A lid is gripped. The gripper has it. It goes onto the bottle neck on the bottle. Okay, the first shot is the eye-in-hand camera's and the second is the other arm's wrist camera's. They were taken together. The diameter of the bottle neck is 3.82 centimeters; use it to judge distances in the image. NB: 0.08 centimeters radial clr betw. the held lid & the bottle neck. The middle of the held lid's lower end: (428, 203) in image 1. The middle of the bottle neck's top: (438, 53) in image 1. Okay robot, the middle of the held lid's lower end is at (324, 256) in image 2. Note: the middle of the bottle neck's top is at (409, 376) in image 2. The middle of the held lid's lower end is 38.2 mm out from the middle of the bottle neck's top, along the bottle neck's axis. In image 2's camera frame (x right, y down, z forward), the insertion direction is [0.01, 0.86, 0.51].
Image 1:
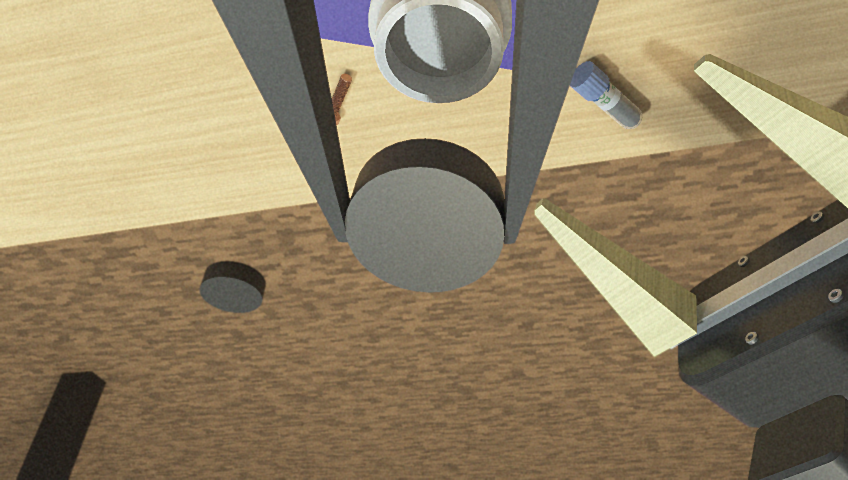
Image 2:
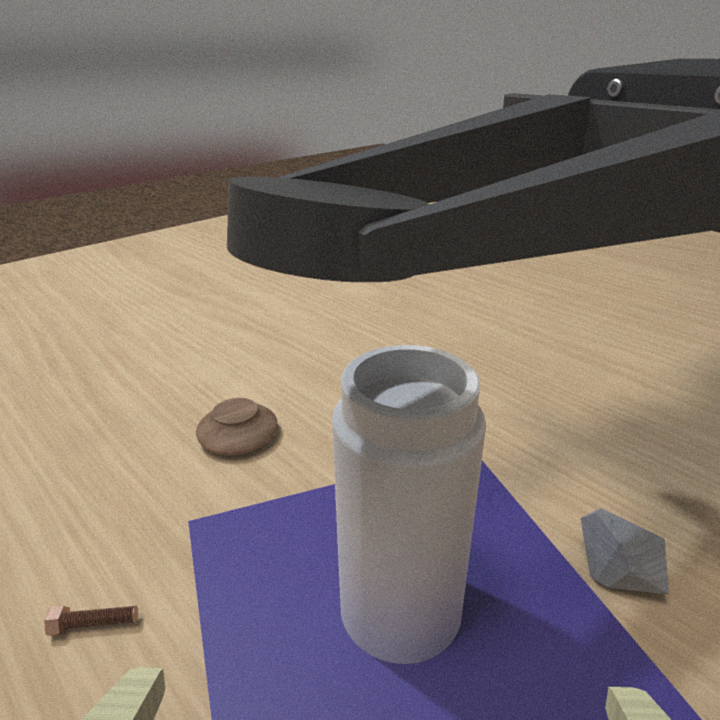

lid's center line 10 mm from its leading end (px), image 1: (425, 224)
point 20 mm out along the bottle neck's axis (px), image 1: (435, 96)
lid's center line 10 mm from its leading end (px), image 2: (329, 211)
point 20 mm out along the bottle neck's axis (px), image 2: (412, 310)
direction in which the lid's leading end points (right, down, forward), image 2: [-0.13, 0.92, 0.38]
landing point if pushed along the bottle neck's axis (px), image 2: (331, 398)
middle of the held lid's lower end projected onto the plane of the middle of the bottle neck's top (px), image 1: (433, 116)
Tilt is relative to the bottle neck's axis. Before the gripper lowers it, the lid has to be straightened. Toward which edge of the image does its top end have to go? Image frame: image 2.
Left
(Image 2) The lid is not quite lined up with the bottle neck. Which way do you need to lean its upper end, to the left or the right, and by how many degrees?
To the left, 8°
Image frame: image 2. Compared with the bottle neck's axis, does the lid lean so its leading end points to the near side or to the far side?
near side
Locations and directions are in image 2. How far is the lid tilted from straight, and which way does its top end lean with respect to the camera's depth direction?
8 degrees, top end away from the camera
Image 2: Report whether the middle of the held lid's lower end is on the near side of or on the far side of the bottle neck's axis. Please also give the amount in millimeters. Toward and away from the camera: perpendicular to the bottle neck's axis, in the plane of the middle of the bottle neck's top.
10.9 mm to the near side
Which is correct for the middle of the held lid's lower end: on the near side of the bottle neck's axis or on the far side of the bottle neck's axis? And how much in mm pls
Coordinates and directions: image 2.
10.9 mm to the near side
